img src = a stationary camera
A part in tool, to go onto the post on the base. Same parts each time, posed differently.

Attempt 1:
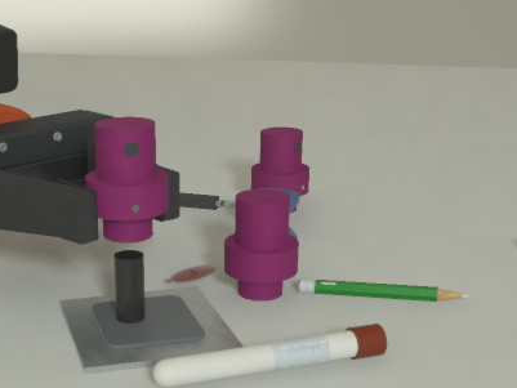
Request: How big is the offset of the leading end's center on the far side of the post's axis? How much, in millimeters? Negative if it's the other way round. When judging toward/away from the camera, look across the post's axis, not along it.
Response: 0.0
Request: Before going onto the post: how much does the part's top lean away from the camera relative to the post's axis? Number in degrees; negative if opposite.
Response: 0
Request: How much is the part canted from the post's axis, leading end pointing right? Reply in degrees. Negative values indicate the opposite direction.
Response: 0

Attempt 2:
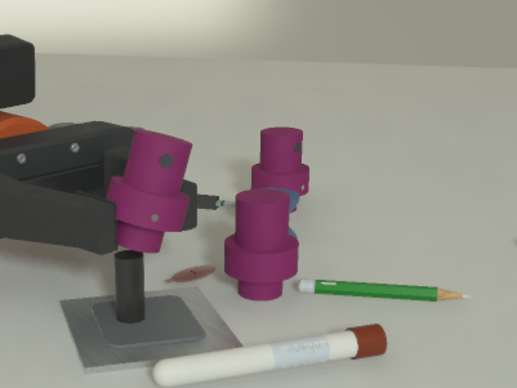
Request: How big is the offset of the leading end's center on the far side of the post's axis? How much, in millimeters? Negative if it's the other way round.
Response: 2.9
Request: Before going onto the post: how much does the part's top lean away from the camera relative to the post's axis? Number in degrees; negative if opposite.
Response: 6
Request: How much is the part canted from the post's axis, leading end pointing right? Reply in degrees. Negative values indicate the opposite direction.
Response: -16

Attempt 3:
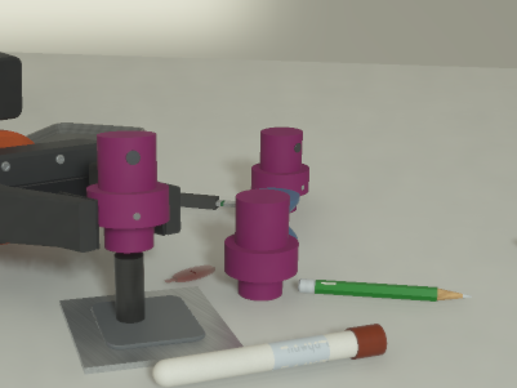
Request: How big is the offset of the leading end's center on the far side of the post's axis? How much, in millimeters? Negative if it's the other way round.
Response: -0.5
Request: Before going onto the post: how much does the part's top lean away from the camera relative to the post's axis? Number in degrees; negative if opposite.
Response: 5
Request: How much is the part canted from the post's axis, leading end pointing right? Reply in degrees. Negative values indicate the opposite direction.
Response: 0

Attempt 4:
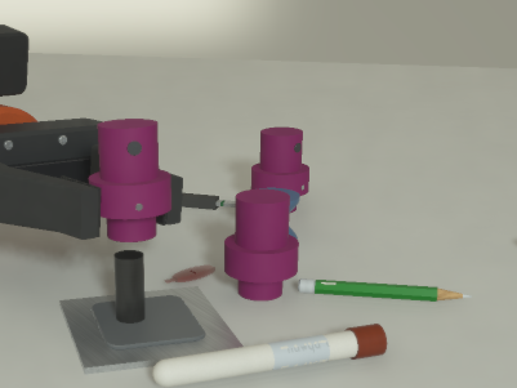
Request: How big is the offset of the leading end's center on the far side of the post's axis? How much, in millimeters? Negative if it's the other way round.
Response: 3.0
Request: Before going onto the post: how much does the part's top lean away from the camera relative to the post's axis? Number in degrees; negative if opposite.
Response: 2
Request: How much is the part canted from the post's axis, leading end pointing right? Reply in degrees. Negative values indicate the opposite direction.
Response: 1

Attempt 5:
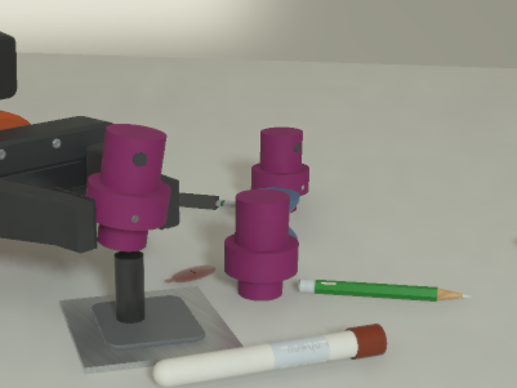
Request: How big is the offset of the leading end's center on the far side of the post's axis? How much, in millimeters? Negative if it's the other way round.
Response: -3.7
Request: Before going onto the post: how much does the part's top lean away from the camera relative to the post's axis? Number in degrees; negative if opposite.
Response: -1
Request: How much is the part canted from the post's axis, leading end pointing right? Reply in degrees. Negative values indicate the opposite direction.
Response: -9

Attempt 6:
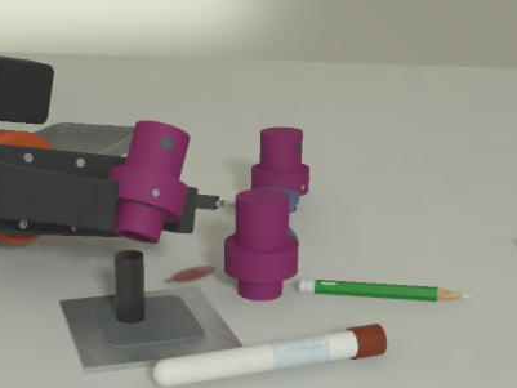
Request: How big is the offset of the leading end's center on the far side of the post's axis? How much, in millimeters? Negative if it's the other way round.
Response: 4.6
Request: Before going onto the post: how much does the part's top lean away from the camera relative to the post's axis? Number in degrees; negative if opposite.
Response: 29
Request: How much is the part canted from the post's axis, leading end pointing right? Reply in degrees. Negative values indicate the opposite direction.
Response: -16

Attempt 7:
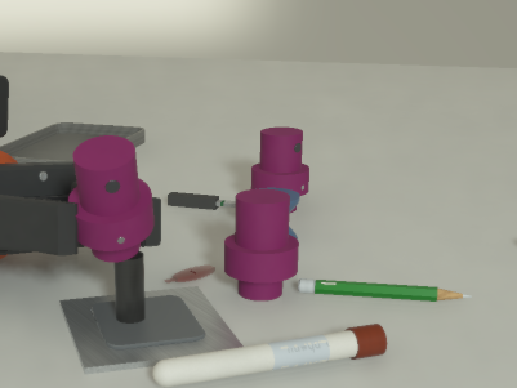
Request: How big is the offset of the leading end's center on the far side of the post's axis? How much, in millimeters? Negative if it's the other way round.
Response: 0.4
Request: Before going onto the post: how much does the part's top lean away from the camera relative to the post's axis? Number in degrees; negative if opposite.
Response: -20
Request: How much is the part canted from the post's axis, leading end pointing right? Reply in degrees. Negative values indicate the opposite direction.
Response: 4

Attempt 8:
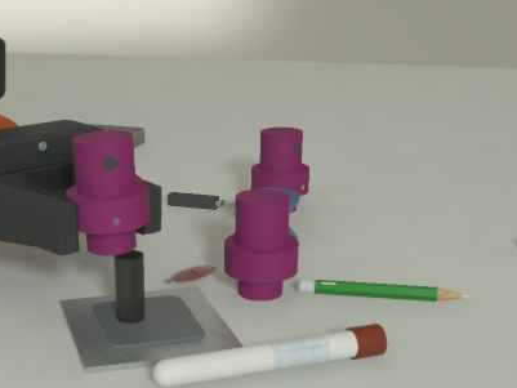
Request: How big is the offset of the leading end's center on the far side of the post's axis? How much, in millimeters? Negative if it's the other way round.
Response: 1.3
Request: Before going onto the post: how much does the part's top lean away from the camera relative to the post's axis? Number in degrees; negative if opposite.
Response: 0
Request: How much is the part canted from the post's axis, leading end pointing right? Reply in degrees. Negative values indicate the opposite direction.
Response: 3
